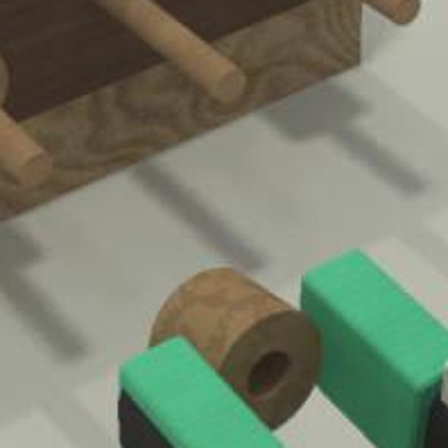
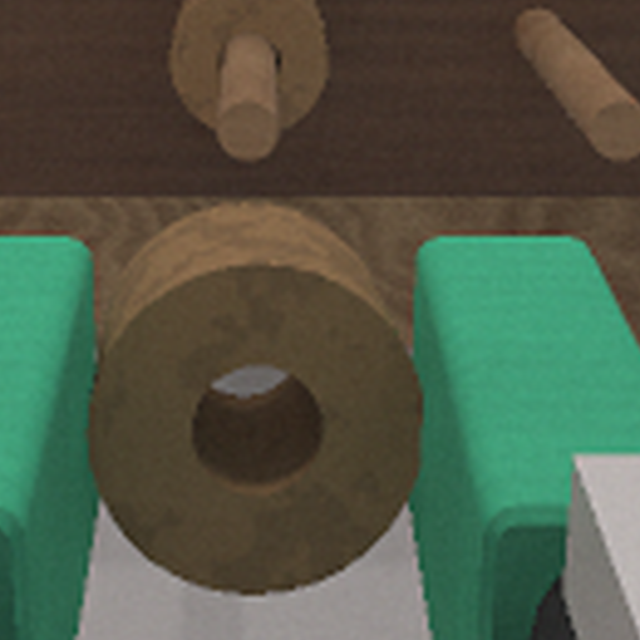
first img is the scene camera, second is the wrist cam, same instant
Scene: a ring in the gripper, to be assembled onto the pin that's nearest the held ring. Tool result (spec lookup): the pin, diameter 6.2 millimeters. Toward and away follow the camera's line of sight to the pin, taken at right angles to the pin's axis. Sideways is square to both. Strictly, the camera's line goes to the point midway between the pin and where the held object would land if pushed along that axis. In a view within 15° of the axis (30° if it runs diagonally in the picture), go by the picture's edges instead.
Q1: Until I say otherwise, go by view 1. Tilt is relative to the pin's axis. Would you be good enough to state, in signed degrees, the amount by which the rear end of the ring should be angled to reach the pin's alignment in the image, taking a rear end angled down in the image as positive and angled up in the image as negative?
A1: +7°

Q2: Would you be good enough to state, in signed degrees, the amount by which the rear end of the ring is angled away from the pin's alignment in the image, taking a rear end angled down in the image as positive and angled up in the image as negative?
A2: -7°

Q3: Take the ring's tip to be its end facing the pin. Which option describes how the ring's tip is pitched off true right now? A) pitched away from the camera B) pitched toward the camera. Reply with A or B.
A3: A

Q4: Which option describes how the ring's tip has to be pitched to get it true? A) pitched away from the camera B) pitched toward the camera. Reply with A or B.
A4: B

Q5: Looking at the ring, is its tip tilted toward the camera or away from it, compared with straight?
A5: away
